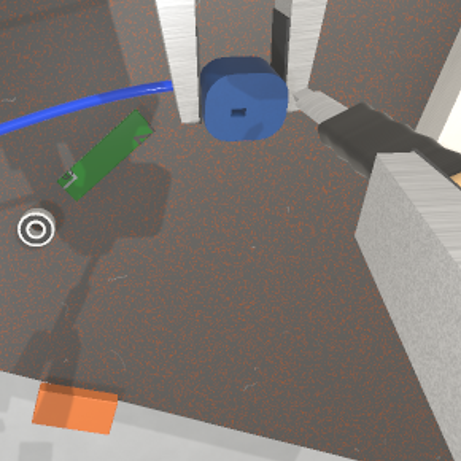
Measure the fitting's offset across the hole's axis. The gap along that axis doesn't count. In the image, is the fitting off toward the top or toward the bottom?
Top

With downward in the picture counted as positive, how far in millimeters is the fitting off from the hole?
-10.1 mm

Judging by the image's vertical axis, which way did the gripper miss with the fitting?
Up

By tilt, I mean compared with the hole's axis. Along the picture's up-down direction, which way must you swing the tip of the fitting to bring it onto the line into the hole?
Upward

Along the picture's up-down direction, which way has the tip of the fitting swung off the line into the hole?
Downward

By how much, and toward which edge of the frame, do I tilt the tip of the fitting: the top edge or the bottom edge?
8° toward the top edge

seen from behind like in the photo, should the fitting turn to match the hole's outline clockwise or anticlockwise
clockwise

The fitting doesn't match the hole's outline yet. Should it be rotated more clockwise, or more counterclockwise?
It should be rotated more clockwise.

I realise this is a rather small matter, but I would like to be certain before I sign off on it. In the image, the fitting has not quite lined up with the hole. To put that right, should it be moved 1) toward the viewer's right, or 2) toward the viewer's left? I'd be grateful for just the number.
2

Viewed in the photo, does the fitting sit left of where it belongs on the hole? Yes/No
No
